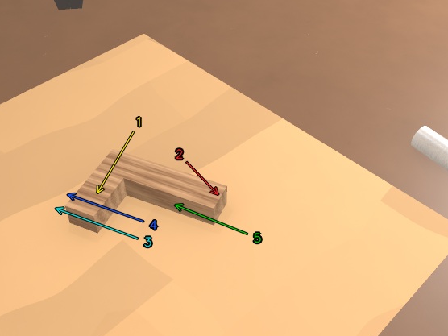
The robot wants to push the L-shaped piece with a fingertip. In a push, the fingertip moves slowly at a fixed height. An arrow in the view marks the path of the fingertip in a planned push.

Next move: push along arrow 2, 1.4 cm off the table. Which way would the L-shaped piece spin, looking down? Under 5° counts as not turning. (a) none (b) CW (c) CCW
b
